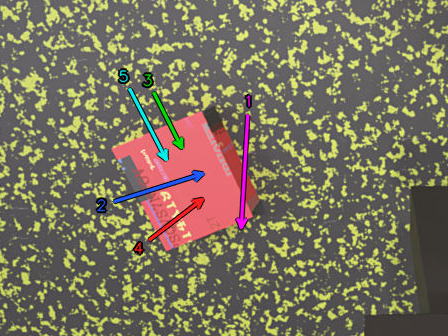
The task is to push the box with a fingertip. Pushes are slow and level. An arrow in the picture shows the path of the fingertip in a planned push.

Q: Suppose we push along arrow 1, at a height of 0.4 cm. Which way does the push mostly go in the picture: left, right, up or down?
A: down

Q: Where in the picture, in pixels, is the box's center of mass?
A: [190, 177]

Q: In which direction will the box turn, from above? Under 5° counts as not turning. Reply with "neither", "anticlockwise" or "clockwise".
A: clockwise
